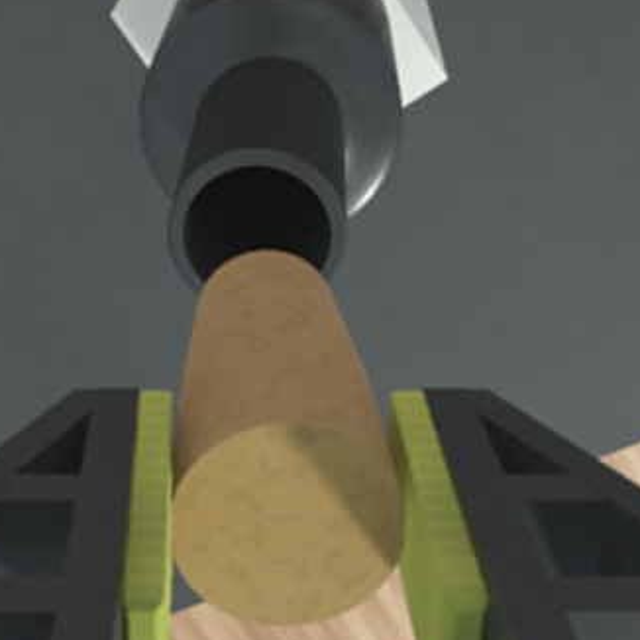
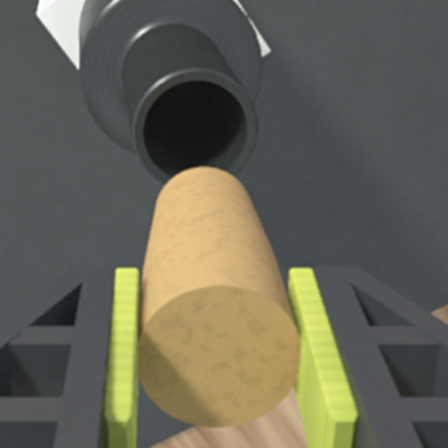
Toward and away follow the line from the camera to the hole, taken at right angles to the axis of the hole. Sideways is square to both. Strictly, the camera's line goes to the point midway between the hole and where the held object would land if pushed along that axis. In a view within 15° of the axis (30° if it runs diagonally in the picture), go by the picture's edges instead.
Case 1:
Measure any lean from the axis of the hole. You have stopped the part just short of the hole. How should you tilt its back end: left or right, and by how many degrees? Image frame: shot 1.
Left, 4°
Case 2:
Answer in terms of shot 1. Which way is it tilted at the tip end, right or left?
left
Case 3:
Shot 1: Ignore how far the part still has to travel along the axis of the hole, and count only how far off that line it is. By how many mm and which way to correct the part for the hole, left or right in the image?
1.7 mm left
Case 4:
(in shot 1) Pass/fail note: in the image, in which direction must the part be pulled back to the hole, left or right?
Left
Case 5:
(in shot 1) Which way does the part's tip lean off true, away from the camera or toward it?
Away
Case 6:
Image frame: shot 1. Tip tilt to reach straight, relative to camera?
2° toward the camera.
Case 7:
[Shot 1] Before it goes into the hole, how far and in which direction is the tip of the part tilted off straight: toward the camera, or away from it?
2° away from the camera
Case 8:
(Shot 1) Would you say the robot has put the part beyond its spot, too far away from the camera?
No
